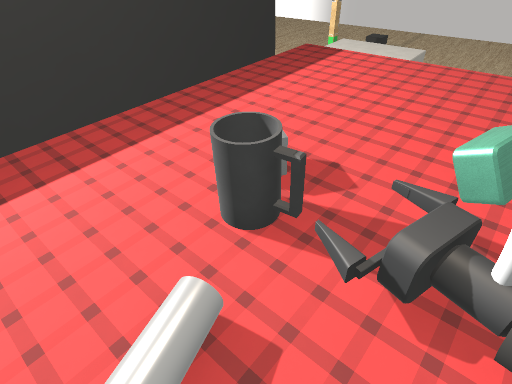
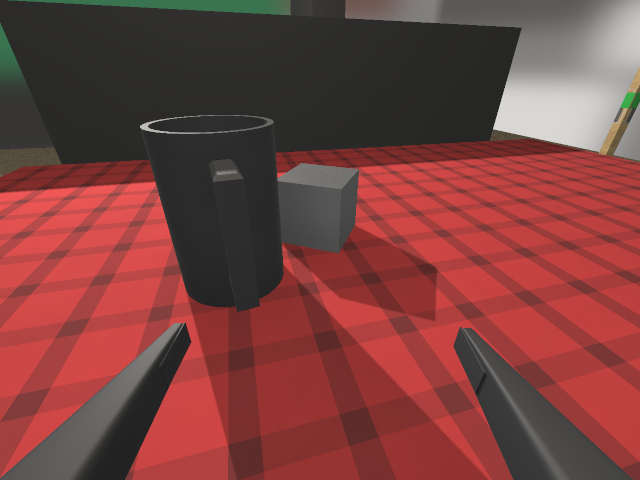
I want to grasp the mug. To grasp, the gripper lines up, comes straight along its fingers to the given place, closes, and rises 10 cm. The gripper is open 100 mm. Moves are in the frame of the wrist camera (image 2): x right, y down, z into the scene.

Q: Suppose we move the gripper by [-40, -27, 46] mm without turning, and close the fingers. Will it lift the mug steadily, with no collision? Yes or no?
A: Yes

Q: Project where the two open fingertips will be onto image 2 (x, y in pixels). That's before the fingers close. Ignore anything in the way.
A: [153, 254] and [340, 257]

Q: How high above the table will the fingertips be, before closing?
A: 44 mm

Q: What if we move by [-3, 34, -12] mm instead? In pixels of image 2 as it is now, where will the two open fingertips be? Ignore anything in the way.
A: [163, 444] and [463, 450]

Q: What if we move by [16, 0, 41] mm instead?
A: [254, 307] and [450, 310]

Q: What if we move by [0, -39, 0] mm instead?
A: [188, 229] and [456, 232]

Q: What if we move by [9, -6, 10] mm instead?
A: [222, 310] and [467, 314]

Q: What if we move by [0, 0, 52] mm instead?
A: [230, 302] and [412, 305]

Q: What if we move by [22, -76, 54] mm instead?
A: [271, 165] and [451, 167]
